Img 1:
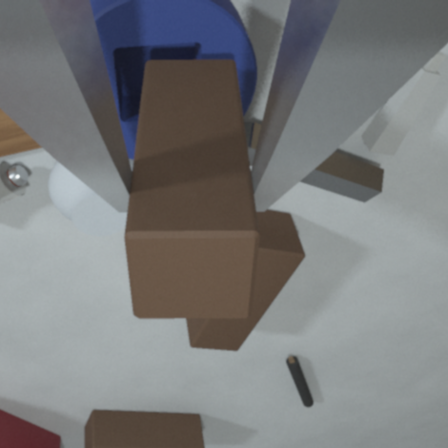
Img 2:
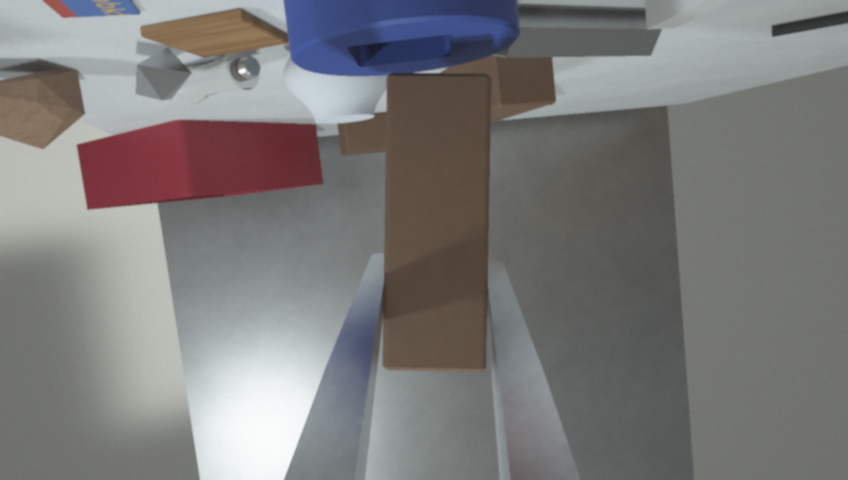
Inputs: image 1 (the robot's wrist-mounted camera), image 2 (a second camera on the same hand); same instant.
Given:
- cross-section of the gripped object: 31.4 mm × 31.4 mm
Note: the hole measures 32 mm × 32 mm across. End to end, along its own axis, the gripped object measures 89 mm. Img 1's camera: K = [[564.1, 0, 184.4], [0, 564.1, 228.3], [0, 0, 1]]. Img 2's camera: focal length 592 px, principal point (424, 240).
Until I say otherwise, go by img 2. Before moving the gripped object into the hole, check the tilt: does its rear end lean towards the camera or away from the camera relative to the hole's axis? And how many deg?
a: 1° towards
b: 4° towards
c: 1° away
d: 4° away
b
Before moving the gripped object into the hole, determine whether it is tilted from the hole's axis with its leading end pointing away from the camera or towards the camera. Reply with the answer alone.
Away
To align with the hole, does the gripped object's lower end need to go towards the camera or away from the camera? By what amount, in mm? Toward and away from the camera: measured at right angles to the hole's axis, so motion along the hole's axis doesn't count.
0.2 mm away
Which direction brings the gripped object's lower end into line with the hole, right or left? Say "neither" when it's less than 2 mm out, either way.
Left
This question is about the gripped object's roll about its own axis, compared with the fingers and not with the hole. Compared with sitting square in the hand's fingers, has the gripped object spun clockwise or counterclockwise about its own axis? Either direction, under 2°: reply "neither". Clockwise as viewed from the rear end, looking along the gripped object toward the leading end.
neither
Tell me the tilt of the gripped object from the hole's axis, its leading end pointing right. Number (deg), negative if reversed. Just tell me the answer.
7
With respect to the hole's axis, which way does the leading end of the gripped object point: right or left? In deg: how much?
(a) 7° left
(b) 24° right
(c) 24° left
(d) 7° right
d
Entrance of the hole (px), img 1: (159, 84)
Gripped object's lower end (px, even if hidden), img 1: (190, 99)
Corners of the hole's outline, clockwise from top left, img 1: (112, 47), (201, 41), (200, 116), (120, 122)
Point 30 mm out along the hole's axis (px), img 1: (167, 132)
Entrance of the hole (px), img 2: (402, 52)
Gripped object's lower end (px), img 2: (438, 84)
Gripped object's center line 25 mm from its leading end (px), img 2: (437, 162)
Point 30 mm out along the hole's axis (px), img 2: (413, 145)
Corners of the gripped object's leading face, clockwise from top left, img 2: (390, 72), (487, 73), (480, 95), (397, 94)
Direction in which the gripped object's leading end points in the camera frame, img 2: [0.02, -1.00, -0.02]
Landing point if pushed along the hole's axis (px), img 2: (434, 48)
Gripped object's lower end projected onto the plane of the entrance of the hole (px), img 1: (186, 81)
